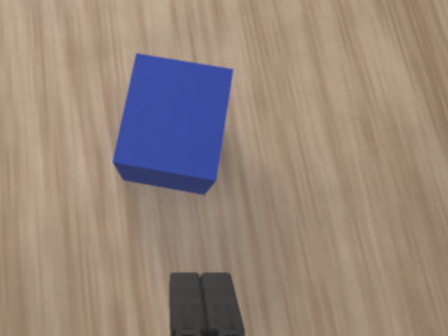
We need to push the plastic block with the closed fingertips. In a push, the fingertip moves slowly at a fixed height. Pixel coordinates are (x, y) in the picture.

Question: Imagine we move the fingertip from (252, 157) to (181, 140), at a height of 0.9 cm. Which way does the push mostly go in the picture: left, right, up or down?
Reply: left

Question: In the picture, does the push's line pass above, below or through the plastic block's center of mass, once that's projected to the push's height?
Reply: Through it

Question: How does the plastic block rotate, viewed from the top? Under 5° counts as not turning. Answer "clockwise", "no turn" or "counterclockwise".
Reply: no turn
